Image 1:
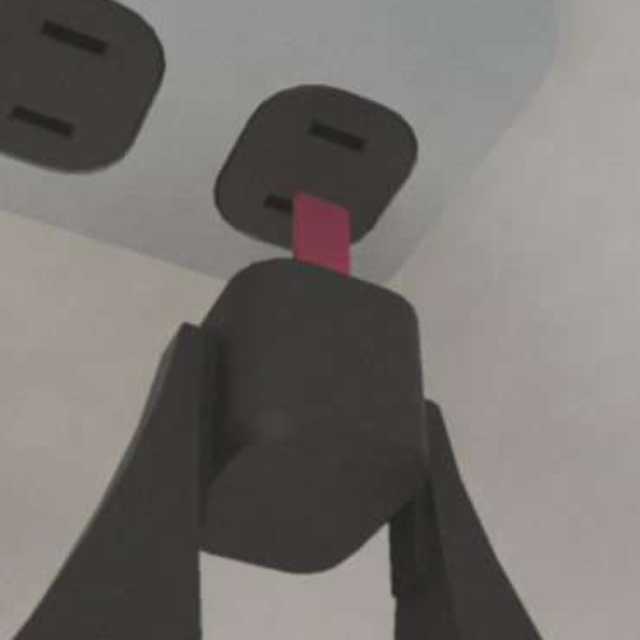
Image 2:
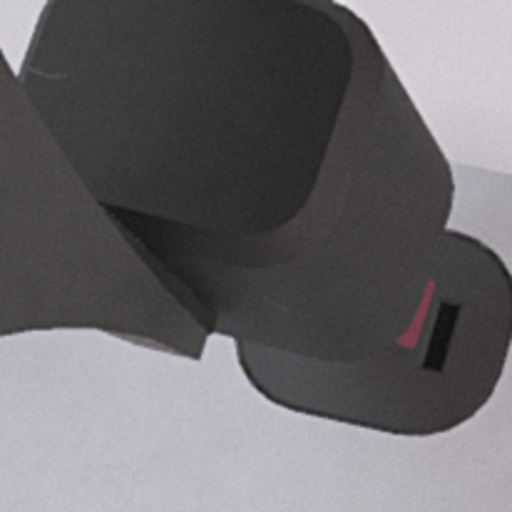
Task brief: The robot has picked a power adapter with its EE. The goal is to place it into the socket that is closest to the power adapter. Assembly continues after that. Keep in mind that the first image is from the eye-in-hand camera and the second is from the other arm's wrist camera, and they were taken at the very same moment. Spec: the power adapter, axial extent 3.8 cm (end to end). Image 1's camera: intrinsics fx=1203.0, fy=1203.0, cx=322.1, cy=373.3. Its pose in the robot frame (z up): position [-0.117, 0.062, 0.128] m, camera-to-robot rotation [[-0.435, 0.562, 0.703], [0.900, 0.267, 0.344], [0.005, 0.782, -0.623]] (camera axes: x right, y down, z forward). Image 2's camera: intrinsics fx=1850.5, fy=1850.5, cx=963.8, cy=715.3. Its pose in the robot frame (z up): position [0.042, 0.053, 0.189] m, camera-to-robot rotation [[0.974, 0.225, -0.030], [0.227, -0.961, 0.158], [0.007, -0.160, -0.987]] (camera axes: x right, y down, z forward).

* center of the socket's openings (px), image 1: (314, 175)
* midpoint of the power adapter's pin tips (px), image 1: (296, 238)
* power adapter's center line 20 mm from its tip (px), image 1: (294, 371)
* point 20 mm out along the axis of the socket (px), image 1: (314, 297)
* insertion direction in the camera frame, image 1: [-0.01, -0.78, 0.62]
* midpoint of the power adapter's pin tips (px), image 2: (350, 299)
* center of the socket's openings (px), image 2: (376, 320)
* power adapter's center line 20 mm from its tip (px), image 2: (271, 203)
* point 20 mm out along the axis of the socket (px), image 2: (304, 233)
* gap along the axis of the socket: 10 mm
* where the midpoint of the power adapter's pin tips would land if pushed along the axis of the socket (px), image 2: (384, 339)
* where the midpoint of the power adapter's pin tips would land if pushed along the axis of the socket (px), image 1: (296, 178)
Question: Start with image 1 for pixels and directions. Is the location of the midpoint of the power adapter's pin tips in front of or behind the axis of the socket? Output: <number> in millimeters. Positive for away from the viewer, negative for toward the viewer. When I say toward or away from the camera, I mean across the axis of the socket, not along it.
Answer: 1
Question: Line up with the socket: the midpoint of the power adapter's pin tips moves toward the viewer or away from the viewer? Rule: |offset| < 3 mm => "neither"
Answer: neither
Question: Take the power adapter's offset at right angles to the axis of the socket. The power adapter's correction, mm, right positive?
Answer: 2 mm
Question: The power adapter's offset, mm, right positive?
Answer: -2 mm
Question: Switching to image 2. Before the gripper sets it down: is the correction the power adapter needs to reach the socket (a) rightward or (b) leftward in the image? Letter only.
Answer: b
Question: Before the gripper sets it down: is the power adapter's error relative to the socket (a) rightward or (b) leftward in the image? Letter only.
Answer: a
